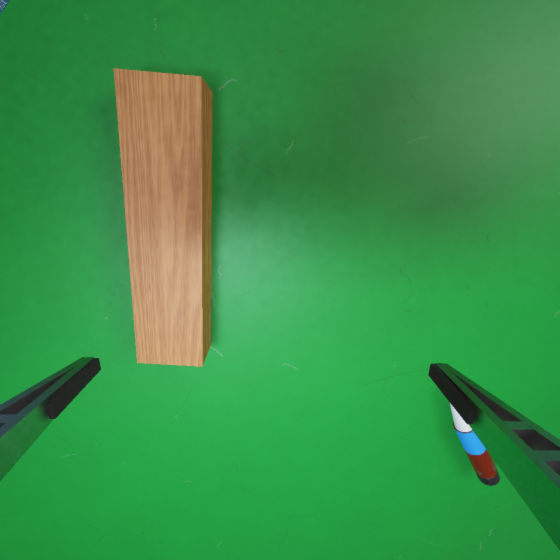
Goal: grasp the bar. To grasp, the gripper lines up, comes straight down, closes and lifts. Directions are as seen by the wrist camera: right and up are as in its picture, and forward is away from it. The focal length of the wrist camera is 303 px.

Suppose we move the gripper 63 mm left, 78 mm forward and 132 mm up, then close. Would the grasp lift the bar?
Yes

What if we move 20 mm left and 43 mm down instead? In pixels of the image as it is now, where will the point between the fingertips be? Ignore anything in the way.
[203, 499]

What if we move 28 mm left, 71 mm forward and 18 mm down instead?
[221, 361]

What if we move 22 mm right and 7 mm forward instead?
[330, 360]

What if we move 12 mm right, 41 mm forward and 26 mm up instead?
[295, 284]
